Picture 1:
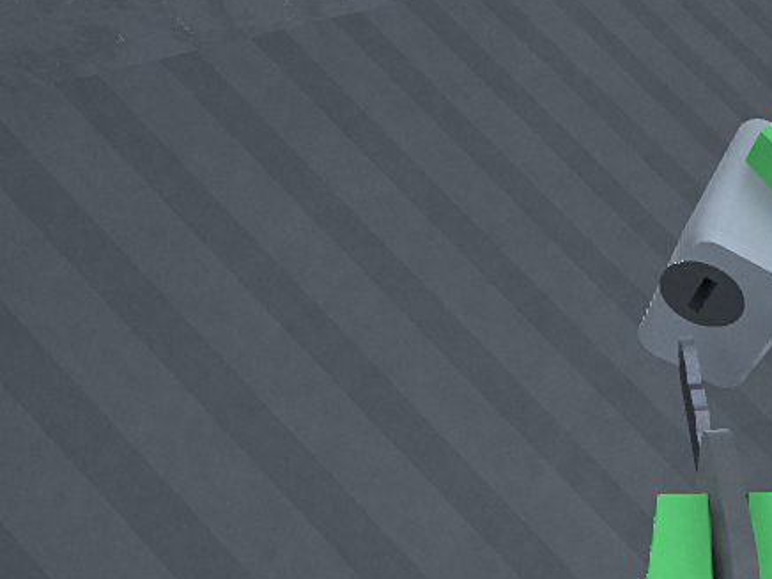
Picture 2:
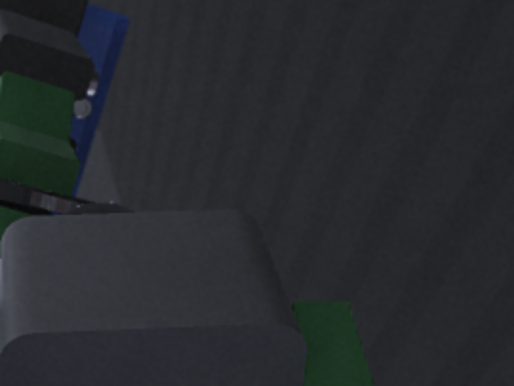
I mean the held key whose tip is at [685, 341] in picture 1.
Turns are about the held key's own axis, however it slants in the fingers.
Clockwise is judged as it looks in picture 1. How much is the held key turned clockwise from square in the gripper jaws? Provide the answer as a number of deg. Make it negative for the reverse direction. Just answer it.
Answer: 2.5

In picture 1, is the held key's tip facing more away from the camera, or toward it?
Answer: Away
